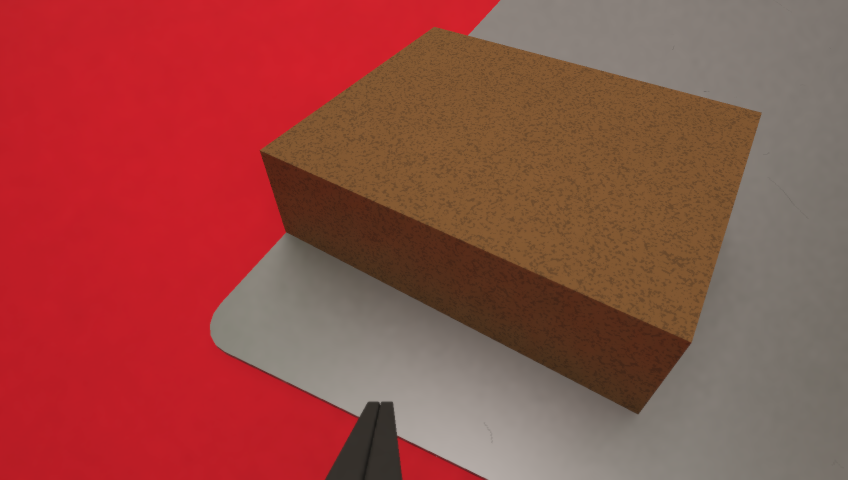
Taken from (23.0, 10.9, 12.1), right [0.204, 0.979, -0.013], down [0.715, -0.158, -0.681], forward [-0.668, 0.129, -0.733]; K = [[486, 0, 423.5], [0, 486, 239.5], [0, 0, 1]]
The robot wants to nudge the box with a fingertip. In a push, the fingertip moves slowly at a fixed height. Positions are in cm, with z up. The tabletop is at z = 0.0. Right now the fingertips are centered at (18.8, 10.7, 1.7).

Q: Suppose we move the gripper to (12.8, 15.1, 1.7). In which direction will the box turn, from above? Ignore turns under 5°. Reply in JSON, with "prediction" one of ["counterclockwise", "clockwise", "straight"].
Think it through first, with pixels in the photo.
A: The push goes from (381, 434) to (495, 212).
In the photo, it goes mostly up.
The center of mass is at (512, 175).
The push's line passes through the center of mass.
Pushing up, through the center of mass, slides it with almost no turn.
Answer: {"prediction": "straight"}
